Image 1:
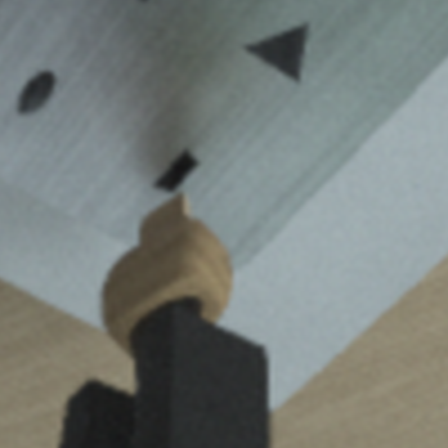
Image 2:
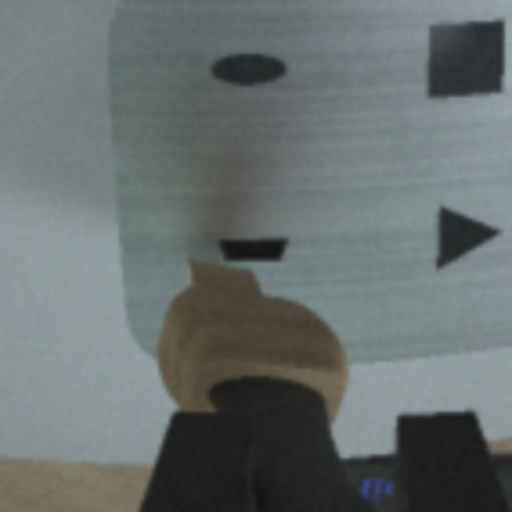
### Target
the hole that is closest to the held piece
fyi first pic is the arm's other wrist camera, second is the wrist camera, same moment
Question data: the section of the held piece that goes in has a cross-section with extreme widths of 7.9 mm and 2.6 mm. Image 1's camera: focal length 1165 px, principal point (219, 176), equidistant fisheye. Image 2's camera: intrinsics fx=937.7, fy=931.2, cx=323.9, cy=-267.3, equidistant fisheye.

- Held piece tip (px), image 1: (167, 210)
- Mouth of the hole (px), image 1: (177, 173)
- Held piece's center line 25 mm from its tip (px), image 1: (165, 307)
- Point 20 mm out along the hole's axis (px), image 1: (172, 264)
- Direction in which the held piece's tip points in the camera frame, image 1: [-0.03, -0.47, 0.88]
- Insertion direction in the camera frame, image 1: [0.00, -0.60, 0.80]
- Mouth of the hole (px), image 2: (253, 250)
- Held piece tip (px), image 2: (217, 272)
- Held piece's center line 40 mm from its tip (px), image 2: (298, 472)
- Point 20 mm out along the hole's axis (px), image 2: (262, 339)
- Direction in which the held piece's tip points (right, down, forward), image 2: [-0.26, 0.11, 0.96]
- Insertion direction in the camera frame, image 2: [-0.12, 0.05, 0.99]
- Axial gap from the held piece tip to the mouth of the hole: 3.1 mm
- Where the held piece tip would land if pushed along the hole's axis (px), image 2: (216, 260)
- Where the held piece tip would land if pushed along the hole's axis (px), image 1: (168, 196)

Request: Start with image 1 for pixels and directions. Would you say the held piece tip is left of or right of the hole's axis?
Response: Left

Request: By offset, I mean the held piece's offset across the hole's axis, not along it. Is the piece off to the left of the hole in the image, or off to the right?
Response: It's off to the left.

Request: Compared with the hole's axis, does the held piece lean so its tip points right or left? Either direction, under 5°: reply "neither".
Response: neither

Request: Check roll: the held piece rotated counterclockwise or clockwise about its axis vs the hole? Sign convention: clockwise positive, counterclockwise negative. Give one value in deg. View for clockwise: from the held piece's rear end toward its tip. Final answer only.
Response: 18

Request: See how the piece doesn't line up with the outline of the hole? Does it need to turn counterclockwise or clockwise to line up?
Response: counterclockwise

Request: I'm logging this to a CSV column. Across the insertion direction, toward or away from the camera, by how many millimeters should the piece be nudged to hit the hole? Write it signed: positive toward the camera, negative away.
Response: 4.5

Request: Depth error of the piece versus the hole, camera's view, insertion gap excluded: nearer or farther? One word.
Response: farther

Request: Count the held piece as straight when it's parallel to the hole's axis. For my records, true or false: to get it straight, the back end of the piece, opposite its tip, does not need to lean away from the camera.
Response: False

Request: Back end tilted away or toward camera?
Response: toward

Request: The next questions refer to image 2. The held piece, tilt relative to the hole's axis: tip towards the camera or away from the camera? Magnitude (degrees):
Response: Away, 3°
